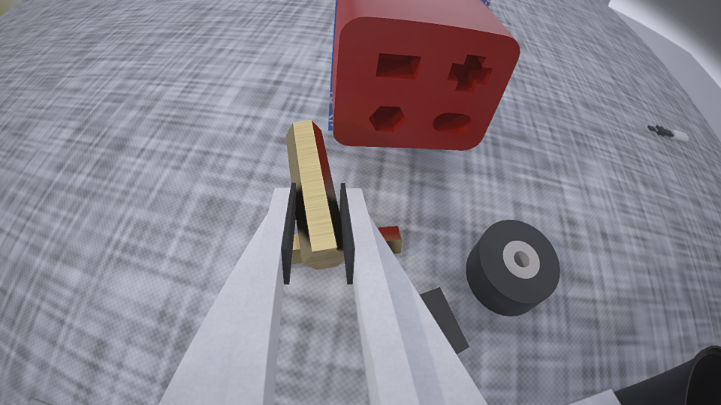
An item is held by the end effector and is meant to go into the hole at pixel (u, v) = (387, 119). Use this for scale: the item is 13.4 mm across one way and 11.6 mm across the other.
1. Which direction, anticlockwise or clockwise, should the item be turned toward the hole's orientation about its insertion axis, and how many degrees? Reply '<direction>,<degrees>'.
clockwise,4
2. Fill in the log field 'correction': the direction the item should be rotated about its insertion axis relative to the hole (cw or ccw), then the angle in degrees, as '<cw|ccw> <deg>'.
cw 4
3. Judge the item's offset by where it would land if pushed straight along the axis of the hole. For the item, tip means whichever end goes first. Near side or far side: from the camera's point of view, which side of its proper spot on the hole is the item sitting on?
Near side
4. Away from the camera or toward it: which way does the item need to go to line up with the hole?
away
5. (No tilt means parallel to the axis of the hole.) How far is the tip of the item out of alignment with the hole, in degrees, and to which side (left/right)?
9 degrees, left
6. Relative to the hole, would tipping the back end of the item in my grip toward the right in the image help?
No
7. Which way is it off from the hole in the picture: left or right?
Left
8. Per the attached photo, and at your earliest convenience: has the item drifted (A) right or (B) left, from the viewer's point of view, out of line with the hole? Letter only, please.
B
